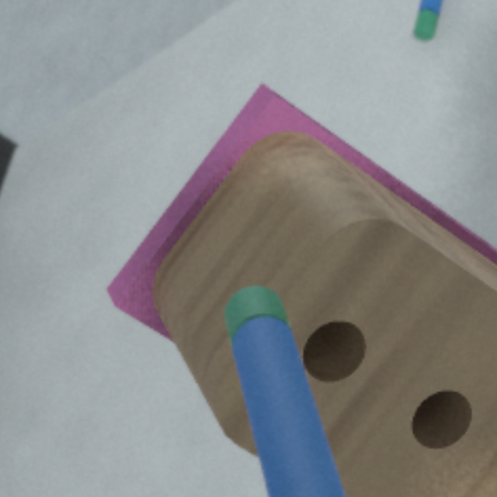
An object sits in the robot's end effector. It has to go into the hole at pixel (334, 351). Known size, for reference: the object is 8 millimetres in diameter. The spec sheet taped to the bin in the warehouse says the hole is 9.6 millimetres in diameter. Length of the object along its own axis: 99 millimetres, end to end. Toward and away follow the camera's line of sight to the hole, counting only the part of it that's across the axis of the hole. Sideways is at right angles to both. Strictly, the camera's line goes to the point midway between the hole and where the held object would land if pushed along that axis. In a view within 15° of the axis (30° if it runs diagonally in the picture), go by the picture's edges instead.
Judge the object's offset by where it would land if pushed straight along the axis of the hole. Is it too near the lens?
Yes
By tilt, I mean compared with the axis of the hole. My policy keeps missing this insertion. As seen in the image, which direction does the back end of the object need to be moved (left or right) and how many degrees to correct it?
Right, 8 degrees
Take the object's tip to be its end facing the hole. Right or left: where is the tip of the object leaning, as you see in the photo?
right
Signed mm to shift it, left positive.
-5.8 mm
